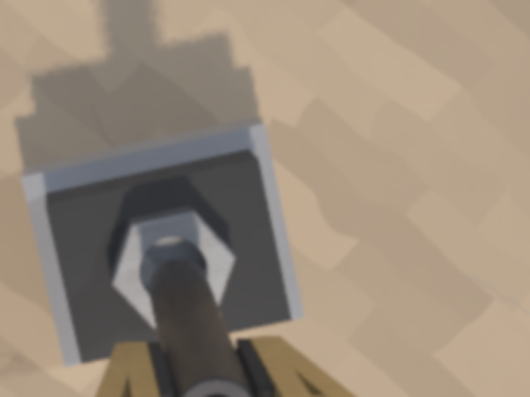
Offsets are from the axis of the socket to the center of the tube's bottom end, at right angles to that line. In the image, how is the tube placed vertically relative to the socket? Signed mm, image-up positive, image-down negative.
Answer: -1 mm
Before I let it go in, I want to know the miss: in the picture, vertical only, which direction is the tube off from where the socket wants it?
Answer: Down
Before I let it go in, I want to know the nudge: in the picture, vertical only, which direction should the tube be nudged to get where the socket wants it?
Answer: Up
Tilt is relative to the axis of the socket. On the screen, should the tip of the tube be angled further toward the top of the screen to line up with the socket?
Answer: No
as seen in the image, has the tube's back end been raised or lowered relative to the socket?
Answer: it's been lowered.
